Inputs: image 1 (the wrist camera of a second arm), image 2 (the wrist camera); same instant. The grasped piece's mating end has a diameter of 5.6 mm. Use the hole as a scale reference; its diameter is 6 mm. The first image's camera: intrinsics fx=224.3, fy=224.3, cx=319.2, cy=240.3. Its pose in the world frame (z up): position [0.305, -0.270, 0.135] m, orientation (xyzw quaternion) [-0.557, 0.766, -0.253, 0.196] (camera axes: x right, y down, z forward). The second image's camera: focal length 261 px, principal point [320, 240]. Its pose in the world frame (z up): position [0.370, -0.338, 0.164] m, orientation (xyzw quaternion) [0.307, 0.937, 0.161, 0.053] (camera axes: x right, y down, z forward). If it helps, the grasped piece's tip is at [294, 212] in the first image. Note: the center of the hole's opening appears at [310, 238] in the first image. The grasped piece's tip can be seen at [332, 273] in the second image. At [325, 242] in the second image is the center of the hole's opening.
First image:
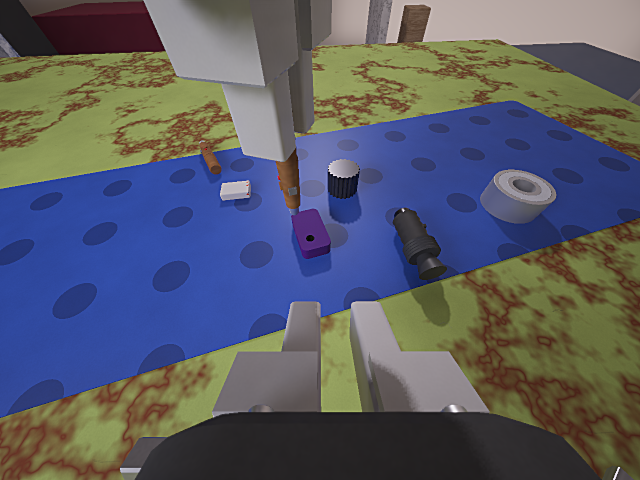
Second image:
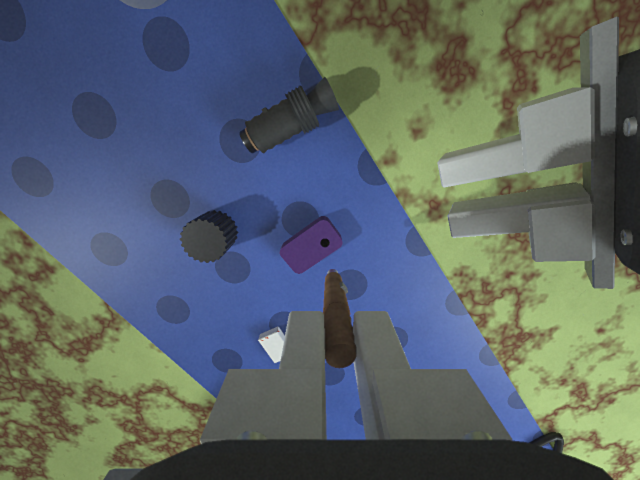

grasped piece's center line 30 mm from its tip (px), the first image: [288, 169]
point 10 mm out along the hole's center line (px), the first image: [309, 229]
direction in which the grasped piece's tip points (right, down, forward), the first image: [0.02, 0.61, 0.79]
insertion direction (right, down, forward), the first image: [0.02, 0.61, 0.80]
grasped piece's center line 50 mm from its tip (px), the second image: [338, 337]
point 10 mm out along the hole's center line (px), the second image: [325, 248]
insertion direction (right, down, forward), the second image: [0.00, -0.33, 0.94]
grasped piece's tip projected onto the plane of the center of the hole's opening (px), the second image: [330, 253]
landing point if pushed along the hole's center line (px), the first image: [298, 239]
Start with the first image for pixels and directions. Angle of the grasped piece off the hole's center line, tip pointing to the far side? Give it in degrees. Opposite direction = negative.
-0.1
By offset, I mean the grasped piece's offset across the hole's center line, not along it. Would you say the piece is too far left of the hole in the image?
Yes
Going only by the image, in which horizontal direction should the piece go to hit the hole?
Rightward
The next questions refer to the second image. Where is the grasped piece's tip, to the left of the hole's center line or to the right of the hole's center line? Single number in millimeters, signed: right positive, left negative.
3.0
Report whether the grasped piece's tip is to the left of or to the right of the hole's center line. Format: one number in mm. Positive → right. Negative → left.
3.0
